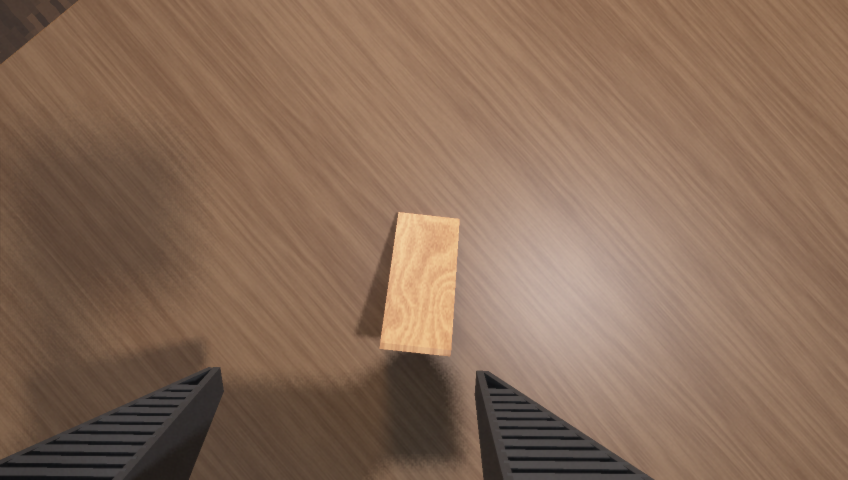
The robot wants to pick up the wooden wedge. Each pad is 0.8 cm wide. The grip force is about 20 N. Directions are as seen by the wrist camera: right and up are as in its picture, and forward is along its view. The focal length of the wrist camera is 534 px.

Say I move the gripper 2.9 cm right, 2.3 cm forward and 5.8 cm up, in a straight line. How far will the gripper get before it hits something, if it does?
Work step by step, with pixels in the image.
Path of the gripper's tip: (349, 381) to (451, 179)
Height above the table: 4.9 cm to 3.0 cm
Nothing is in the way.
Answer: All the way
